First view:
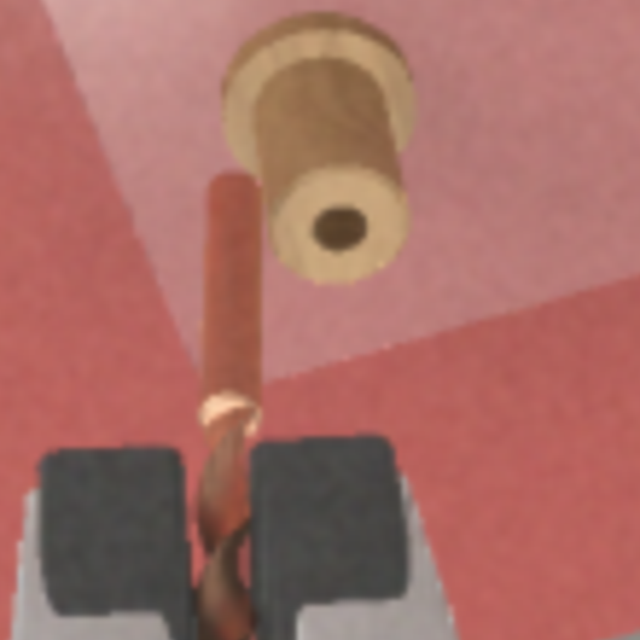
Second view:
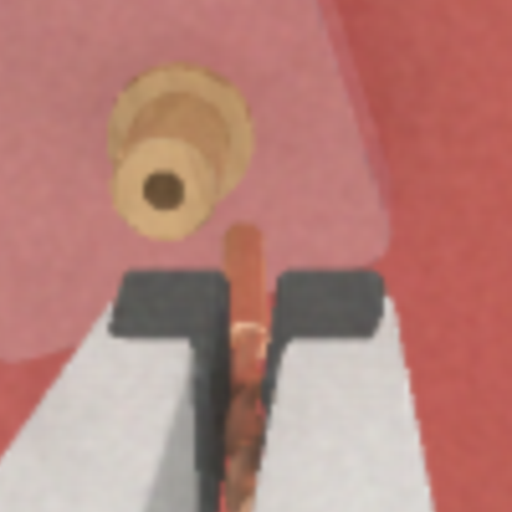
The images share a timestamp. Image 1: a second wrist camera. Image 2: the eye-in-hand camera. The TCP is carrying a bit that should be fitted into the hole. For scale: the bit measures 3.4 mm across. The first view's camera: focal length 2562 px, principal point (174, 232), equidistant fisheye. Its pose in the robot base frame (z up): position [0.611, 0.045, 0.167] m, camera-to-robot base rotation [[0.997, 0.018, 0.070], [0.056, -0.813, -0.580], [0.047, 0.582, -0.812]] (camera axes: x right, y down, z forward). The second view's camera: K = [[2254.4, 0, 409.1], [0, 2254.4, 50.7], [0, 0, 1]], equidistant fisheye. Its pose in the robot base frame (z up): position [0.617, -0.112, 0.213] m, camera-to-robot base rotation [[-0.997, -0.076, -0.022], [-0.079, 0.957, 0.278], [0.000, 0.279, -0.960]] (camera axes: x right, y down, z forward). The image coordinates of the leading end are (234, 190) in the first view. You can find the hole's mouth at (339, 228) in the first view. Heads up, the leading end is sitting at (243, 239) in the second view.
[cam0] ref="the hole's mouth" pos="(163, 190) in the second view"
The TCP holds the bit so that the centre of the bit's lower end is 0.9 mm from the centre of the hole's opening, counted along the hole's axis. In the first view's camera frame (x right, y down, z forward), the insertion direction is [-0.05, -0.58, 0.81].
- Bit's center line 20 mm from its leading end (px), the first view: (230, 398)
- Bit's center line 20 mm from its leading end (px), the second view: (246, 334)
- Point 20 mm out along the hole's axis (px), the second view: (136, 281)
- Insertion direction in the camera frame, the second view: [0.00, -0.28, 0.96]
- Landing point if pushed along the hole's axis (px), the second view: (244, 235)
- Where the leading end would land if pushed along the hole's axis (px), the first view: (233, 182)
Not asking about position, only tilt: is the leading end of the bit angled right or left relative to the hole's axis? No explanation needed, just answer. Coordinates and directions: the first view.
Right
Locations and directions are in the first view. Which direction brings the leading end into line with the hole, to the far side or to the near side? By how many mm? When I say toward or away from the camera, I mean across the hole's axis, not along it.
Far side, 4.7 mm
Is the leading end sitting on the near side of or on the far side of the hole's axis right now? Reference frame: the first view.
Near side
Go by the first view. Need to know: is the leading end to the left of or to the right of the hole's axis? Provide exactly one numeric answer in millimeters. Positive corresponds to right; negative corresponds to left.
-6.1
